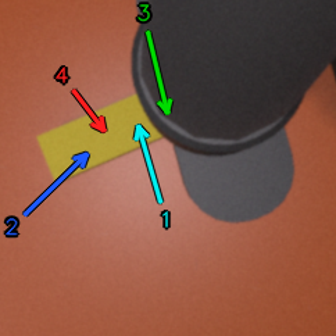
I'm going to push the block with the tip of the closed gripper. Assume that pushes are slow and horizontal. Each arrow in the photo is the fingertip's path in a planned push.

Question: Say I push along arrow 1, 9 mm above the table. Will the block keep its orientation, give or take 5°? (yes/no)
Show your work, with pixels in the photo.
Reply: The push goes from (160, 201) to (138, 126).
In the photo, it goes mostly up.
The center of mass is at (107, 134).
The push's line passes right of the center of mass.
Pushing up, right of the center of mass, turns it counterclockwise.
Answer: no
